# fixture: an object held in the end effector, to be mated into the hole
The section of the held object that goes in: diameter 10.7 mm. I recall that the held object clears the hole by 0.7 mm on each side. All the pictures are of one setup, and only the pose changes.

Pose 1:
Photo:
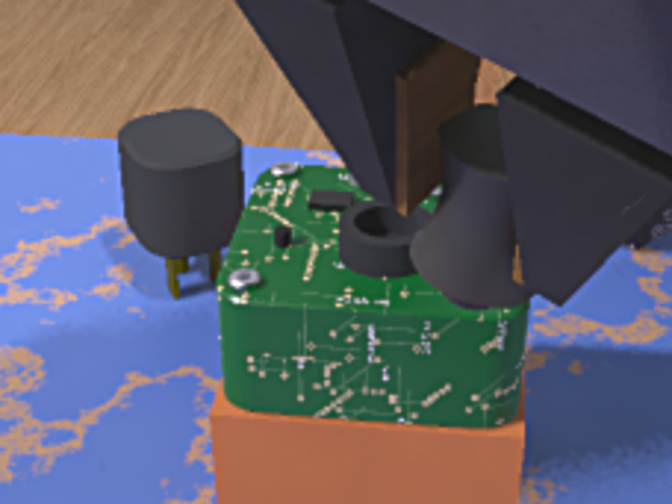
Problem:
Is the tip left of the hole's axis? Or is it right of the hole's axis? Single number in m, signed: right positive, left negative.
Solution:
0.015
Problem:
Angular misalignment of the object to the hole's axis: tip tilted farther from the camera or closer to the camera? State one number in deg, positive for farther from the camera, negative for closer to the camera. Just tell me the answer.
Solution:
6
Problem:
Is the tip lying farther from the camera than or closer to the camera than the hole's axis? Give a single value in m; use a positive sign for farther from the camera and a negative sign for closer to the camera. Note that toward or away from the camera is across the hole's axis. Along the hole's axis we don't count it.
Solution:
-0.030
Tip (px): (470,290)
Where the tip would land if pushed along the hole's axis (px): (468,315)
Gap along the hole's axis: 0.005 m

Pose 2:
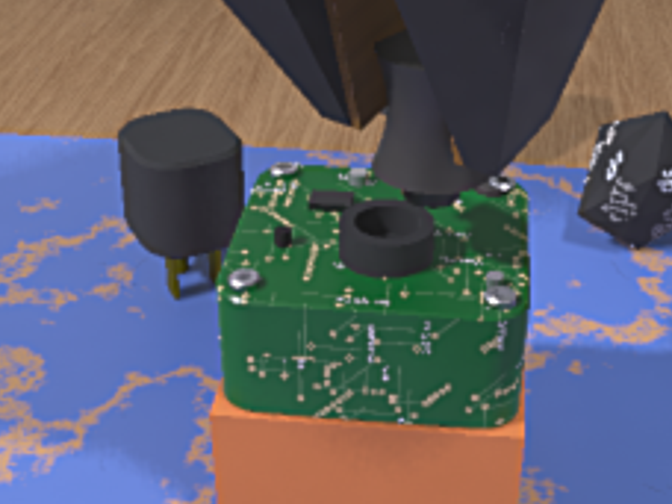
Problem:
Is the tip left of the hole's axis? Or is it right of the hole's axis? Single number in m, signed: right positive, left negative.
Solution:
0.008
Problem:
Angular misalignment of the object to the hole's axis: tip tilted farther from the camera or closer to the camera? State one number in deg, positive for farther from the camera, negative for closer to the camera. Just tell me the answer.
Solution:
-1
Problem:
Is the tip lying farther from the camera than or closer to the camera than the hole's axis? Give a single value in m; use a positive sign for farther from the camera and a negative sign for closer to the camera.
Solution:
-0.001
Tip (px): (431,195)
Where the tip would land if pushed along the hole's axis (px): (429,226)
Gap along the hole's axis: 0.006 m

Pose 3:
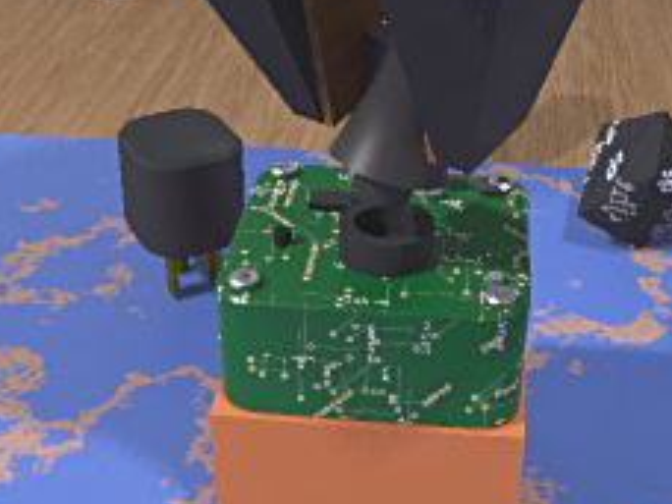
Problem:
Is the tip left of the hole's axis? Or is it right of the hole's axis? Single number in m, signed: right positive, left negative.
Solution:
-0.002
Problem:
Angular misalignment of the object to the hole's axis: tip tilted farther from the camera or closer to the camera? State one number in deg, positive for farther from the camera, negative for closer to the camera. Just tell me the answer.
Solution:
-10
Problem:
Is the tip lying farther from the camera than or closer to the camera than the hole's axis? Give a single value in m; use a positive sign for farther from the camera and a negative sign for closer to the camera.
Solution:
-0.005
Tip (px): (378,195)
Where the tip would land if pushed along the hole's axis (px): (378,235)
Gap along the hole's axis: 0.008 m
